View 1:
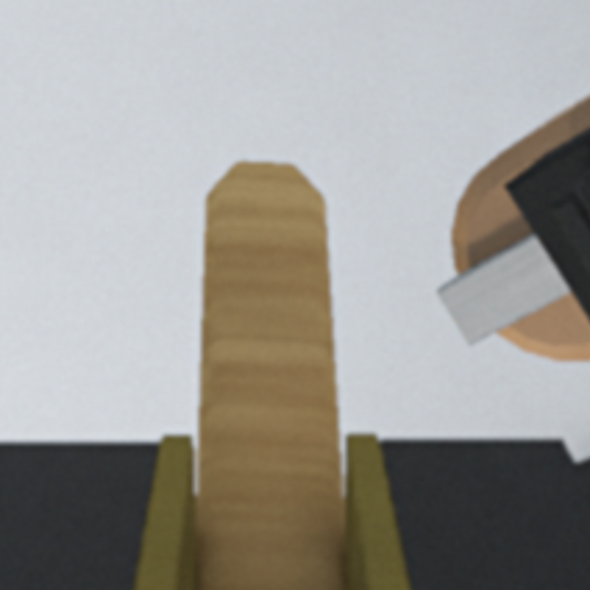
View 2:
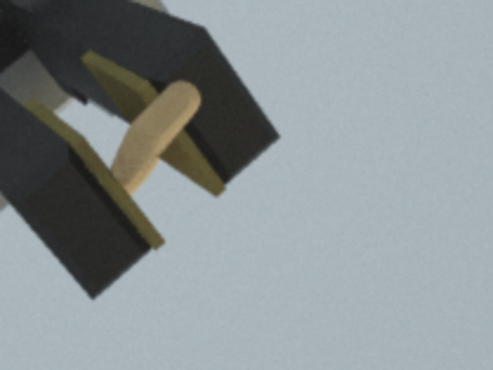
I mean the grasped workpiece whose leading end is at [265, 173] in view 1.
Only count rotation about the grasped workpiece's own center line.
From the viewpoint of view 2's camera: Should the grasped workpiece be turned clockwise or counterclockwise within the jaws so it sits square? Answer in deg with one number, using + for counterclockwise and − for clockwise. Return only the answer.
-5

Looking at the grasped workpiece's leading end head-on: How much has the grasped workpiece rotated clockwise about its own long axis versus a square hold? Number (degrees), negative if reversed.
-5

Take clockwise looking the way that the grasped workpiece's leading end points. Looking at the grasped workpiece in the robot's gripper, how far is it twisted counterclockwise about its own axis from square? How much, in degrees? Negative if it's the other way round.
-5
